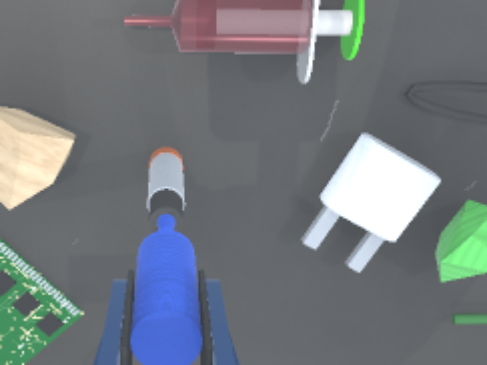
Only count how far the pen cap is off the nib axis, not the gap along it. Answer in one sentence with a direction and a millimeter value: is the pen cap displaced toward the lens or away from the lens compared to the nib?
It is displaced 4.6 mm toward the lens.

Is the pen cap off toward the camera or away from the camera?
toward the camera
